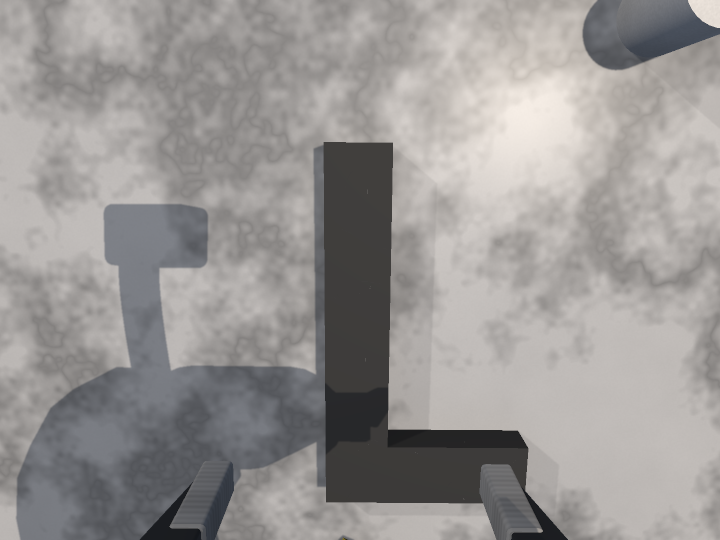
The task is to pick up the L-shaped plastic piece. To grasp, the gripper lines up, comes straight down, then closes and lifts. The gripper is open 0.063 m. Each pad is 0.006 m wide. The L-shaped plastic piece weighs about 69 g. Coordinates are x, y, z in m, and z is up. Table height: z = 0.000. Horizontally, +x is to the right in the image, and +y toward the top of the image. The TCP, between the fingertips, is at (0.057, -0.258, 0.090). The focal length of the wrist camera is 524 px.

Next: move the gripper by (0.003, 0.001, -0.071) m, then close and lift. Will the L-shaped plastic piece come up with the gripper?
No.

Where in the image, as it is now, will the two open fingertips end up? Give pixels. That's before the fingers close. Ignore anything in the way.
(284, 367) and (446, 369)

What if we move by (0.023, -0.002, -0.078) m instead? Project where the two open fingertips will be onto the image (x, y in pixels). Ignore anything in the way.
(338, 369) and (494, 371)

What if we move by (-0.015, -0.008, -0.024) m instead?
(206, 453) and (412, 456)

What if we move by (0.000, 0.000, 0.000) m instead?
(235, 476) and (481, 479)

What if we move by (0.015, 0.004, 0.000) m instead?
(290, 463) and (537, 466)
